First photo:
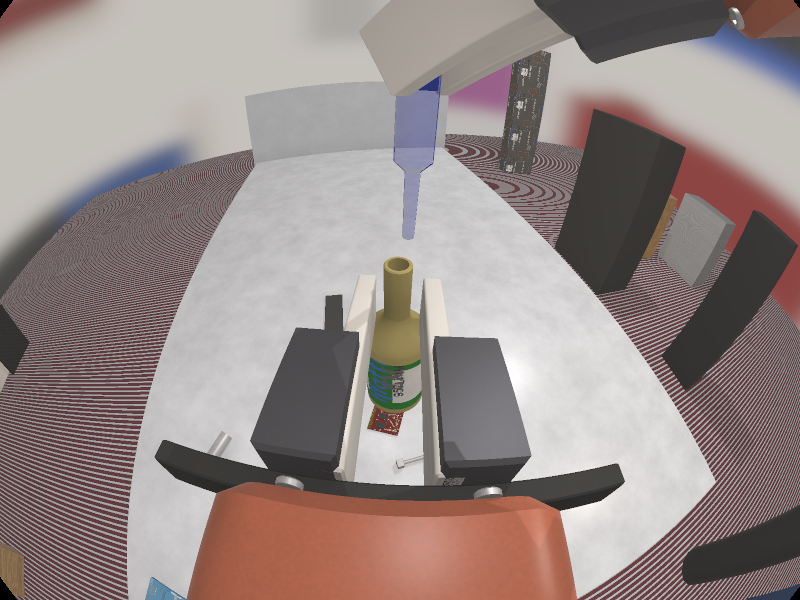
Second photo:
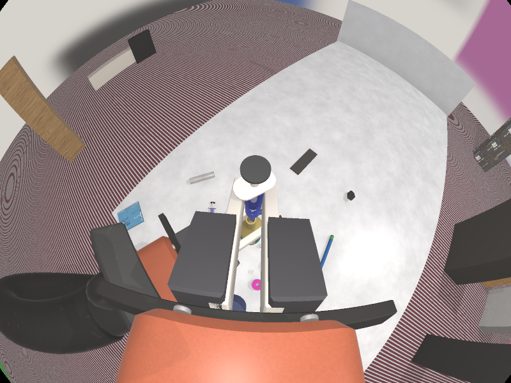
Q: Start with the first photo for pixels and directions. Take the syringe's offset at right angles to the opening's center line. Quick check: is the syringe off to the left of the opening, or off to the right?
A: It's off to the right.
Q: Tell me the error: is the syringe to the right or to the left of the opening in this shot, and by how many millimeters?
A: To the right, 3 millimeters
